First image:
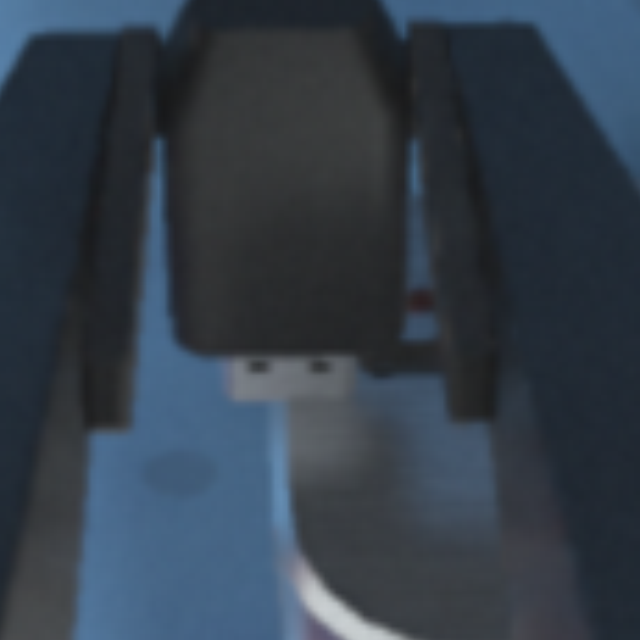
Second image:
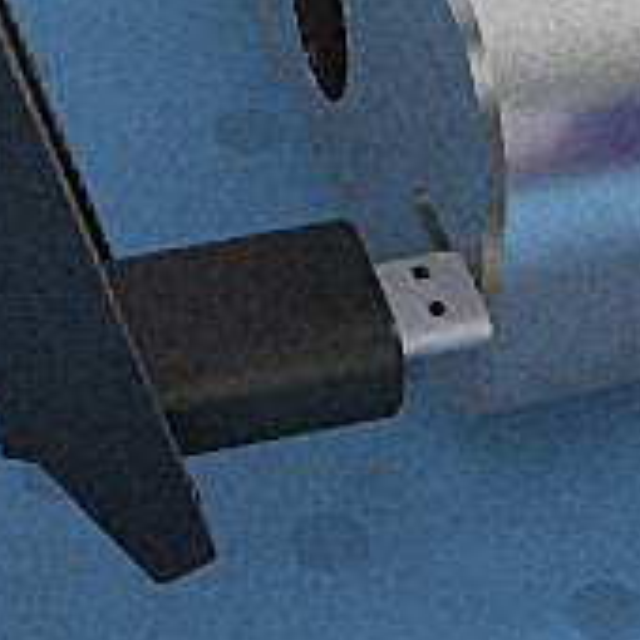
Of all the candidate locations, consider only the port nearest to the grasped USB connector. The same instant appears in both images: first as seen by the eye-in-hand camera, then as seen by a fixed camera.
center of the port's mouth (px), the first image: (426, 356)
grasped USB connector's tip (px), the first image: (289, 385)
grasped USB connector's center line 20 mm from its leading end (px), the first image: (285, 162)
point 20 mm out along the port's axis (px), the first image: (420, 136)
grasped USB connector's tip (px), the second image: (475, 295)
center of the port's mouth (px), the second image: (436, 234)
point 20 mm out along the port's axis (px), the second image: (156, 291)
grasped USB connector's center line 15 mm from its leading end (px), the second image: (258, 336)
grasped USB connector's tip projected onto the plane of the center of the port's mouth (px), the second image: (480, 294)
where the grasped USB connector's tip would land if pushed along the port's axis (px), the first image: (289, 388)

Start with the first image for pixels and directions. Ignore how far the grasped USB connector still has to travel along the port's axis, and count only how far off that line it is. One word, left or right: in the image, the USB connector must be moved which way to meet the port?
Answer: right

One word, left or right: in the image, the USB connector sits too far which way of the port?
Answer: left

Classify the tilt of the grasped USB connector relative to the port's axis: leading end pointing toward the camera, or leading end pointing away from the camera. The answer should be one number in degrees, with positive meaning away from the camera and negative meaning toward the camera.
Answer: 0

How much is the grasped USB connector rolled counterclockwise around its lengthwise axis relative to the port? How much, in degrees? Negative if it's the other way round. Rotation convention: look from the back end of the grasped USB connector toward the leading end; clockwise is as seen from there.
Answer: 0

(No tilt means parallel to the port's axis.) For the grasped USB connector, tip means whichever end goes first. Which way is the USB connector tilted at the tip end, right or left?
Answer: Left

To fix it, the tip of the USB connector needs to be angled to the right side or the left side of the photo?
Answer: It needs to be angled to the right side.

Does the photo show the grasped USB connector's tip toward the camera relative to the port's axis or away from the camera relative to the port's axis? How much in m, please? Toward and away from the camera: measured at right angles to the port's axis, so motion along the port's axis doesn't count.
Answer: 0.0019 m toward
